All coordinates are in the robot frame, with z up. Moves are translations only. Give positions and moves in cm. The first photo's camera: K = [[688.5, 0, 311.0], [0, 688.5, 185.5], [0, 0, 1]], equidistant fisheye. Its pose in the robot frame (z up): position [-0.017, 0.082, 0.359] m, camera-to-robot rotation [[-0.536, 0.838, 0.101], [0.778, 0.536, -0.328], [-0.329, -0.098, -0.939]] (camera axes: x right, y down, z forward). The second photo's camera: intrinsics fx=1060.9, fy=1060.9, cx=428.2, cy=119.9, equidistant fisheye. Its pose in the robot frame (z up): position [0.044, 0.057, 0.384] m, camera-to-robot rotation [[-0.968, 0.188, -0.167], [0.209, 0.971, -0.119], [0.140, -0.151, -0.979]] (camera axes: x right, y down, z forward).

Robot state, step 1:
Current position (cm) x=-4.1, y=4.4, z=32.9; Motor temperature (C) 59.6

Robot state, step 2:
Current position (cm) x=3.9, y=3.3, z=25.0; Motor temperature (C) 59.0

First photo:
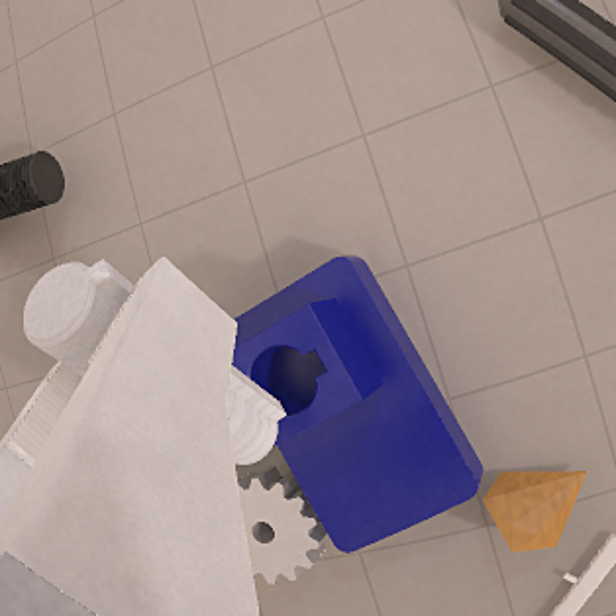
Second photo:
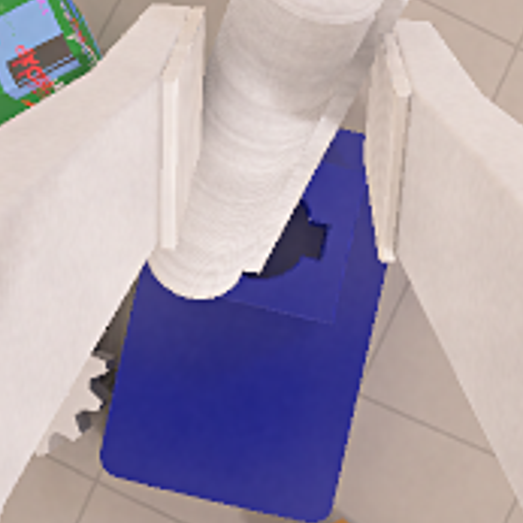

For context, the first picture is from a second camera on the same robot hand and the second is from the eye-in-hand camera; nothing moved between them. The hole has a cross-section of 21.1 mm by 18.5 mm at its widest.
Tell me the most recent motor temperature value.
59.0 C
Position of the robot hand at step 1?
x=-4.1, y=4.4, z=32.9
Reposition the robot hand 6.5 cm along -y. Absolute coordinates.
x=3.9, y=-3.2, z=25.0
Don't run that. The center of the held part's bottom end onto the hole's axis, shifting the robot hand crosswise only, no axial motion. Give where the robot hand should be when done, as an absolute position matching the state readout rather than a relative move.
x=2.7, y=2.9, z=25.0
